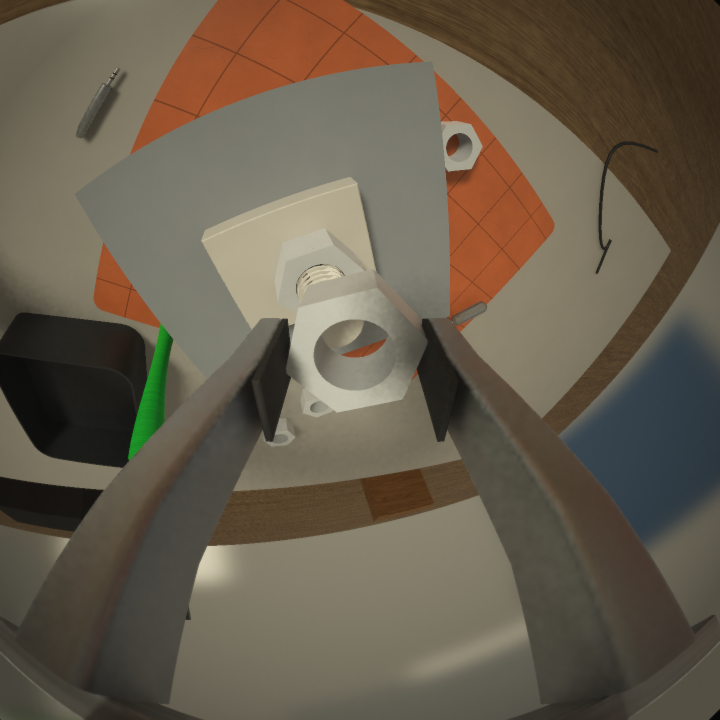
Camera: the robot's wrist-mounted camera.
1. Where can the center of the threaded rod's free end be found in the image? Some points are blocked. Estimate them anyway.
(336, 328)
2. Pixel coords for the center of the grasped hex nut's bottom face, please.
(354, 327)
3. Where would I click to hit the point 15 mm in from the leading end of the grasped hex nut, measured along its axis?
(354, 348)
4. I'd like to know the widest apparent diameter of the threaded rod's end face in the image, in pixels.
54
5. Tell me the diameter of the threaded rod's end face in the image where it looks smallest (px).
40
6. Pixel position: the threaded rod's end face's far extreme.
(343, 346)
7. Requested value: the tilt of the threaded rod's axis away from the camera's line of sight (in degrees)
43
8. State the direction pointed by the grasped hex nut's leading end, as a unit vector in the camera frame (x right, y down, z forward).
[0.00, -0.51, 0.86]
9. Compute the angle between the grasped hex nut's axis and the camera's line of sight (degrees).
25
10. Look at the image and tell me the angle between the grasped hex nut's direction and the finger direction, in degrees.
0
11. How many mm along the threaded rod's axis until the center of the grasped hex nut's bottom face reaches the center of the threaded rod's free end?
12.5 mm
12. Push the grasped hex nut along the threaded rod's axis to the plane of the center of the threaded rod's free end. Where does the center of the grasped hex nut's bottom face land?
(345, 306)
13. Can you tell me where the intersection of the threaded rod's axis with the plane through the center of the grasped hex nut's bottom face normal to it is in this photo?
(344, 350)
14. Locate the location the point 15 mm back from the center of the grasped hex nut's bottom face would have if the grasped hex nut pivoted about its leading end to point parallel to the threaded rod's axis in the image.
(367, 357)
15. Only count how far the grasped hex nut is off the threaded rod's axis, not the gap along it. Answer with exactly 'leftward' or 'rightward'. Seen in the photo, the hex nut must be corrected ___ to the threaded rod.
leftward
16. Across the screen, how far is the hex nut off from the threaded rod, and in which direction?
6.5 mm to the right
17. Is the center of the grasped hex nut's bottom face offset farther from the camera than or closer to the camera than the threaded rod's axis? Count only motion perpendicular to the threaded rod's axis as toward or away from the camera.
Closer
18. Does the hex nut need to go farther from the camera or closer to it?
Farther from the camera, by 8.8 mm.
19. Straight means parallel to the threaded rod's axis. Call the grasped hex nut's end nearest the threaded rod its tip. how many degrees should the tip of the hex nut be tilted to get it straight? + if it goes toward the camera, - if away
+20°
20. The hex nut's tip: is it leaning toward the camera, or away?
away
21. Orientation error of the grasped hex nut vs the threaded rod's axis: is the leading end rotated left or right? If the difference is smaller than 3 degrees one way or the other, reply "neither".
Right
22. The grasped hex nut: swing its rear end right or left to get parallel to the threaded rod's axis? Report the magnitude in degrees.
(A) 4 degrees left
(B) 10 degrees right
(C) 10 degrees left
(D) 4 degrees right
B
